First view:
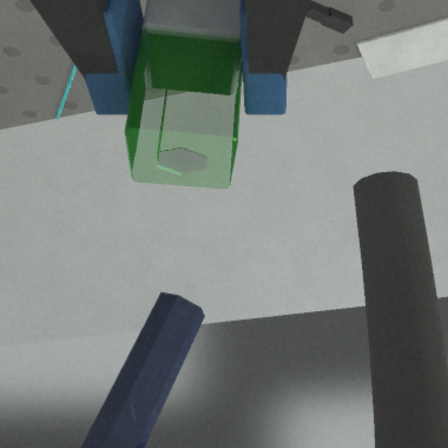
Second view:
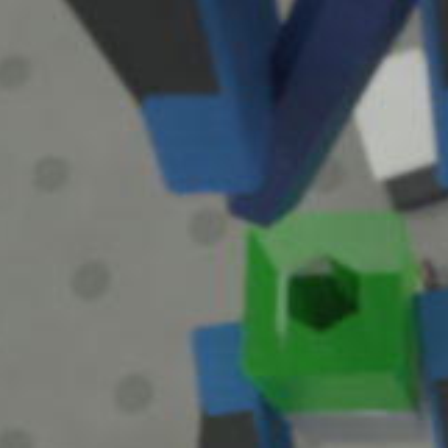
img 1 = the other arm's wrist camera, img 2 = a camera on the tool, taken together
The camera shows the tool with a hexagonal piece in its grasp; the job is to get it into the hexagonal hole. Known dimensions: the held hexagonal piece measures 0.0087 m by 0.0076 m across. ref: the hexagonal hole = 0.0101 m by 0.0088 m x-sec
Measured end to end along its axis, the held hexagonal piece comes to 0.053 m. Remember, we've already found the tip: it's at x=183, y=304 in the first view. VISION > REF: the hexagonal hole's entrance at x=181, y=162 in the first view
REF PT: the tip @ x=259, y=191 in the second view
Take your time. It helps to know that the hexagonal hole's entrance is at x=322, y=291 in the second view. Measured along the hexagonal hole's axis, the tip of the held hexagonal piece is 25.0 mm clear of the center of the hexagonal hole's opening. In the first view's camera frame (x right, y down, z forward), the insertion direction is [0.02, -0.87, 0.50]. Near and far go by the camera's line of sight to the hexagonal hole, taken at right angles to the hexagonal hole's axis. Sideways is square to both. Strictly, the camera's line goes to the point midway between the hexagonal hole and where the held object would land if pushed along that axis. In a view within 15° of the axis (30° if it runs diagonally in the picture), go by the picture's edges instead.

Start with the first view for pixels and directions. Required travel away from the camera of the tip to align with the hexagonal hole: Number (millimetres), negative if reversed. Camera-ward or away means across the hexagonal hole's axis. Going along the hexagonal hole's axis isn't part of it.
-3.5

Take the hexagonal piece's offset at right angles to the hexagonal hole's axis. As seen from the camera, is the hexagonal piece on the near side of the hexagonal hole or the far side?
far

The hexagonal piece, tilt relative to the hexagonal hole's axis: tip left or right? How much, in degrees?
21° right

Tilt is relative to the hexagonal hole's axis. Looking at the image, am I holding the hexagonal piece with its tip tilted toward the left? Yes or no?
No

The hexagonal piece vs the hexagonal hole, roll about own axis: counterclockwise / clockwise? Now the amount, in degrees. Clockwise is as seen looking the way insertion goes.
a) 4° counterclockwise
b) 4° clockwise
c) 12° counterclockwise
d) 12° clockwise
c

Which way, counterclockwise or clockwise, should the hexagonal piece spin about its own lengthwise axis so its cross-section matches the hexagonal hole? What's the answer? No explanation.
Clockwise
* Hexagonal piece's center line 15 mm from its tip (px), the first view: x=140, y=391
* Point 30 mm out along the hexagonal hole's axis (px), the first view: x=162, y=328
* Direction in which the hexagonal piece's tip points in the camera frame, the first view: [0.37, -0.78, 0.51]
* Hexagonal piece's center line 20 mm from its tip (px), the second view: x=295, y=119
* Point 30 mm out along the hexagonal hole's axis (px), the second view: x=276, y=205
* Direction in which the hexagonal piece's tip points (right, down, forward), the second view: [-0.33, 0.26, 0.91]
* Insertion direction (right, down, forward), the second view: [0.02, 0.28, 0.96]
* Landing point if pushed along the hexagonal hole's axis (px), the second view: x=300, y=263
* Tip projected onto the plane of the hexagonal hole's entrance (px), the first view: x=196, y=172

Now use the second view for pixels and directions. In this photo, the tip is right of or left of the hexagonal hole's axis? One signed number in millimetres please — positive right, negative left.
-0.8

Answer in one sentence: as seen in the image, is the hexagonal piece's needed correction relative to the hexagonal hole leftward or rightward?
Its needed correction is rightward.
